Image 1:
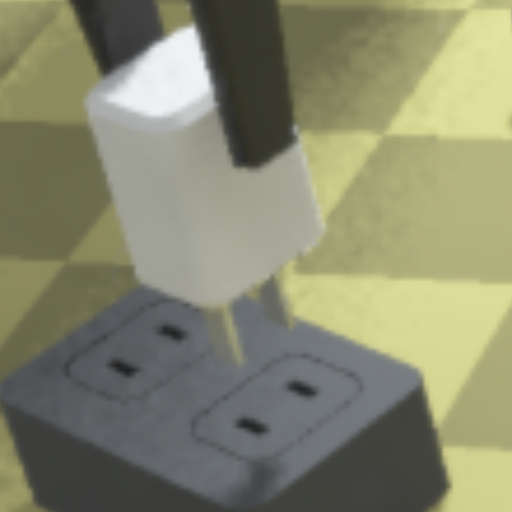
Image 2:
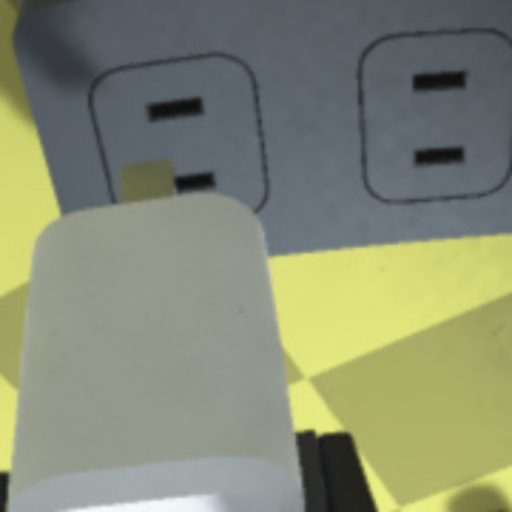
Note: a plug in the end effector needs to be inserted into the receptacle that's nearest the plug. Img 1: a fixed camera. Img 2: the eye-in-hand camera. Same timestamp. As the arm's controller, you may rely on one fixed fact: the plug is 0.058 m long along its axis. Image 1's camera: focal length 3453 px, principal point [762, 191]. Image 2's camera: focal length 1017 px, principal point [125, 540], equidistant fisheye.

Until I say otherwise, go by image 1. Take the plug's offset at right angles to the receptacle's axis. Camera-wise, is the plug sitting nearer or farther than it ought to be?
nearer
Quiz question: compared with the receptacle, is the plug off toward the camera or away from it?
Toward it
